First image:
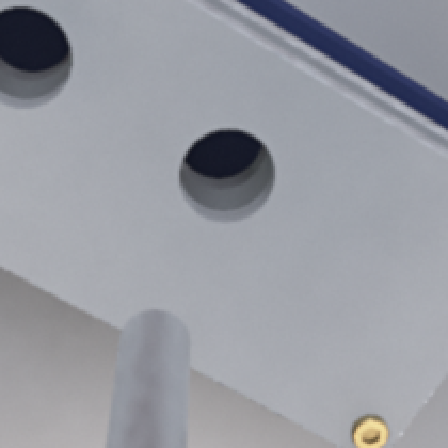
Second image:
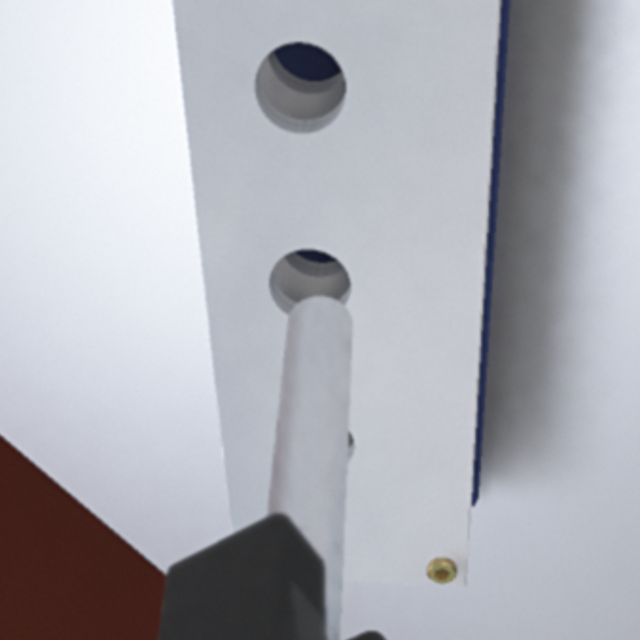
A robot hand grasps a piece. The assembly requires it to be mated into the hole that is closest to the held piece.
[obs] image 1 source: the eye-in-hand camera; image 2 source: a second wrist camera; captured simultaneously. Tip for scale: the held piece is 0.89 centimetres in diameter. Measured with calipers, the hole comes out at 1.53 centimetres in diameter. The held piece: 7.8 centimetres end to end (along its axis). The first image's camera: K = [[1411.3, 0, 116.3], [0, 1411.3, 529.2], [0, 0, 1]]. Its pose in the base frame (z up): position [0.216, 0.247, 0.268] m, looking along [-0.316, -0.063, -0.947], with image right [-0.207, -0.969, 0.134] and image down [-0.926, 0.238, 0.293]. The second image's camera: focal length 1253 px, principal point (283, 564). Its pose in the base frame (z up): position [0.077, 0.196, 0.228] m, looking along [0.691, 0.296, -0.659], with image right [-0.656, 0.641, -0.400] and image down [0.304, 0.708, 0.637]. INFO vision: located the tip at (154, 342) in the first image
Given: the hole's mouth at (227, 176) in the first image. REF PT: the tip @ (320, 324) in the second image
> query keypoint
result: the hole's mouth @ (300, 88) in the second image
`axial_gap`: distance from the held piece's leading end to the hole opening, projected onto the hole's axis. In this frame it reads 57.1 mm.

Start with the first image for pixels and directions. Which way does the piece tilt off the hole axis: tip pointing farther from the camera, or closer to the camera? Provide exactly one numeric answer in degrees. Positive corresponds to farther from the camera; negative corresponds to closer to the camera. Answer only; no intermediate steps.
-1

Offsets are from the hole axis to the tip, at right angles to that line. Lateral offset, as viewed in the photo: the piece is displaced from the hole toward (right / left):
Left

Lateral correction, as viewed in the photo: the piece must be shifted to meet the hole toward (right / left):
Right

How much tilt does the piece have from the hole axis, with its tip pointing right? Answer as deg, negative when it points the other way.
3

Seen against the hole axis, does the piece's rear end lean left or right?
Left
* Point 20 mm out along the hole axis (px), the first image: (234, 219)
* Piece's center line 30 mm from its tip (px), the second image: (309, 466)
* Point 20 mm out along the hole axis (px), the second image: (286, 141)
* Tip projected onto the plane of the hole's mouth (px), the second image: (352, 142)
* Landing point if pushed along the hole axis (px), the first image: (150, 192)

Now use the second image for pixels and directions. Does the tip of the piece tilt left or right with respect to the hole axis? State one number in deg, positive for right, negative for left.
-3
